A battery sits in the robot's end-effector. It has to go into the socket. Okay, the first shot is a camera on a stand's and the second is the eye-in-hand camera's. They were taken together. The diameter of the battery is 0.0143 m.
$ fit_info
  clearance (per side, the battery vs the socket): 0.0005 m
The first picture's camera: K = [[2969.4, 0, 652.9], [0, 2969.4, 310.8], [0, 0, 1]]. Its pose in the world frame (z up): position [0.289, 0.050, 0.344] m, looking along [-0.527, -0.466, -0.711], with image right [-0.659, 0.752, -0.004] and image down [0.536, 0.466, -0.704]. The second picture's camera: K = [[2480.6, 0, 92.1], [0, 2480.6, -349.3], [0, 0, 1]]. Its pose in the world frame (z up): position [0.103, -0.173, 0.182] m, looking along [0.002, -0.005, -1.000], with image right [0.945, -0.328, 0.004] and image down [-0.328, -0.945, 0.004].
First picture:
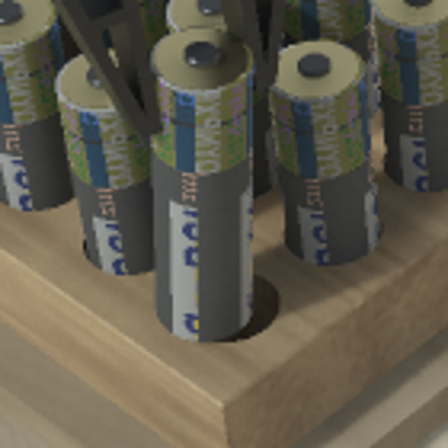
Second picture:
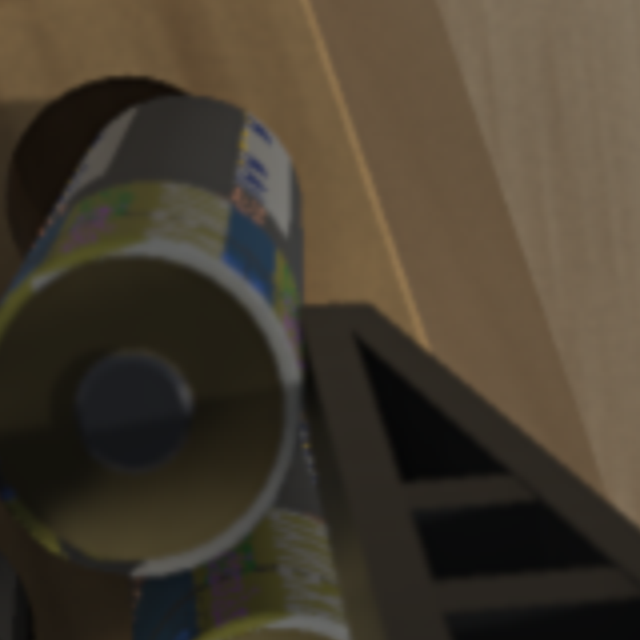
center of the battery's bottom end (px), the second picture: (188, 208)
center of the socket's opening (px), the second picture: (126, 196)

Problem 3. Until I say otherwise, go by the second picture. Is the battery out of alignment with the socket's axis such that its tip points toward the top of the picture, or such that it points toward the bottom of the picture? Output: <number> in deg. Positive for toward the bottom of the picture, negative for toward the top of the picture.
3

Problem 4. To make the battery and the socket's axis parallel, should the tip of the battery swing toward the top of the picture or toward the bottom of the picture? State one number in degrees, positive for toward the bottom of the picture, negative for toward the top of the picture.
-3
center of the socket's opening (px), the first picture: (229, 306)
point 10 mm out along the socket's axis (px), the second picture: (129, 234)
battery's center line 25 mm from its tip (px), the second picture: (166, 289)

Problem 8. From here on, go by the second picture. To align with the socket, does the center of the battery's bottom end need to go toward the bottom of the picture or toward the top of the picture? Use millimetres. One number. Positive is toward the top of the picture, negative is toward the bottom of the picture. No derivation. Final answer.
0.6
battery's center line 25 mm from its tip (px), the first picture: (202, 188)
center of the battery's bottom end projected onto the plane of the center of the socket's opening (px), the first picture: (204, 313)

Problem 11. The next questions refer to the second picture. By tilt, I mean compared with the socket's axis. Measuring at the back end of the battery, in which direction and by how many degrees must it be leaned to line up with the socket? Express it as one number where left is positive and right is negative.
-5°
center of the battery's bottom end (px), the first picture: (204, 309)
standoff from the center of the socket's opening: 0.8 mm
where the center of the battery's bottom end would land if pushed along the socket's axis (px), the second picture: (187, 205)
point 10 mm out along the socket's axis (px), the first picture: (222, 259)
